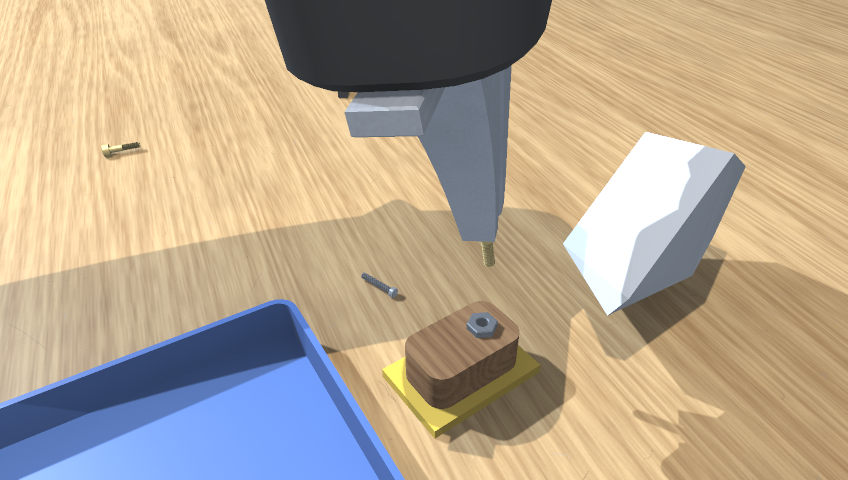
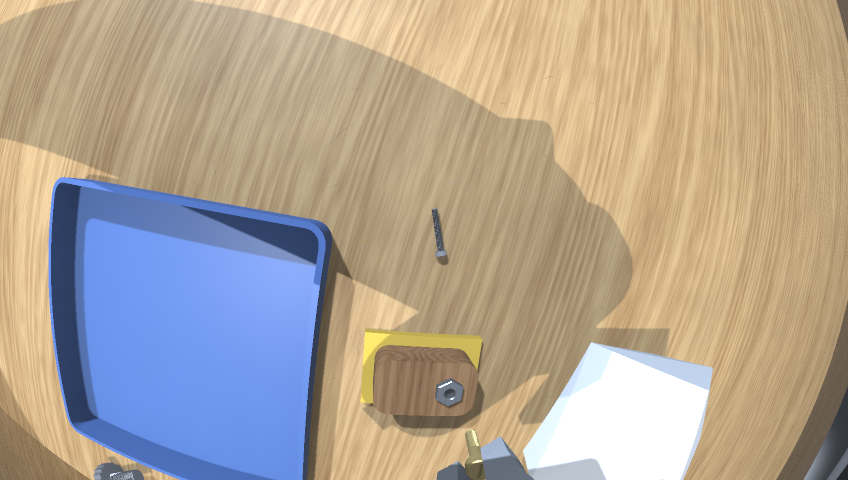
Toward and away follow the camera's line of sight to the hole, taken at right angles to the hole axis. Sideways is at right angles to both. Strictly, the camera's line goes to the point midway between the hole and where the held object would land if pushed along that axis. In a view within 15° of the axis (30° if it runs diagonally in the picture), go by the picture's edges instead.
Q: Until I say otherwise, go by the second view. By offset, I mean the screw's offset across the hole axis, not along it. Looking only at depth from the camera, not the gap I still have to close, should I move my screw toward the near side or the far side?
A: Toward the near side.
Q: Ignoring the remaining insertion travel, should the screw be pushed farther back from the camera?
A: No.
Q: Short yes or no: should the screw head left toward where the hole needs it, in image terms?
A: Yes
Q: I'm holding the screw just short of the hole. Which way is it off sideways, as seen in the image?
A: Right.
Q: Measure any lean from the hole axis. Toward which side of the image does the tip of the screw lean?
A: Right
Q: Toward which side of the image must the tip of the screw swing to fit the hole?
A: Left
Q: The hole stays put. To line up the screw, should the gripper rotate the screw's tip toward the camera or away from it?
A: Rotate the tip 7° toward the camera.
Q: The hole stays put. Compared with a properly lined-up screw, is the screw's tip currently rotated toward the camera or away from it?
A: The tip is rotated 7° away from the camera.
